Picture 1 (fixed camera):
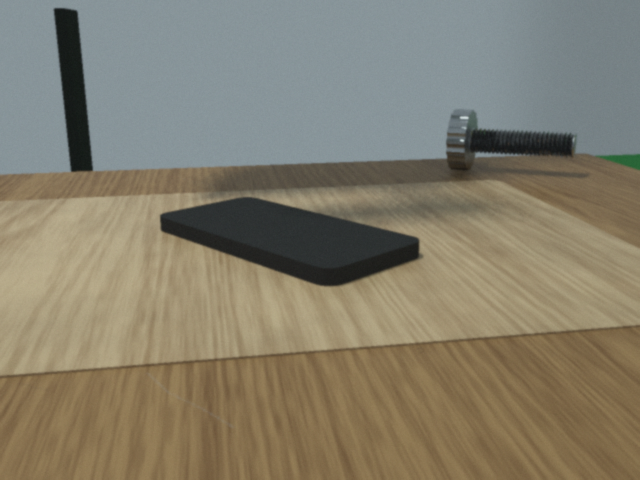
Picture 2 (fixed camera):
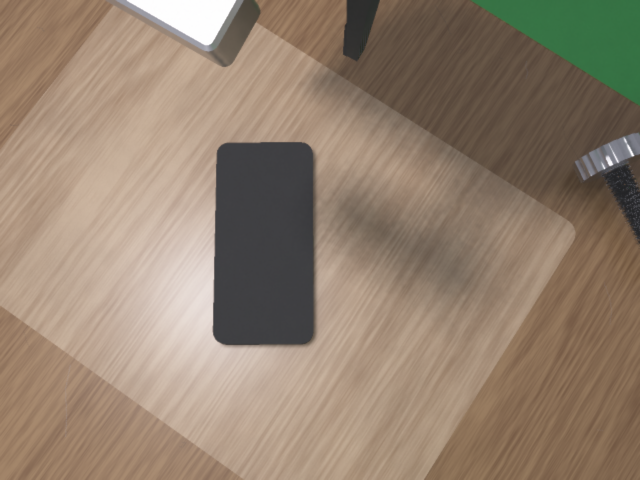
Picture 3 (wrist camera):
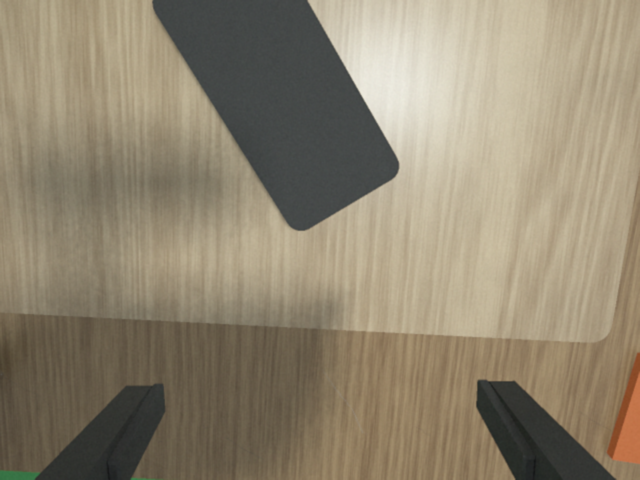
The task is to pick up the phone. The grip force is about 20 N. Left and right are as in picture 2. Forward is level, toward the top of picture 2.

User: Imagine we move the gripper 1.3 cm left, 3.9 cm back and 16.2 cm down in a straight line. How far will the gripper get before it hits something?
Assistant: All the way
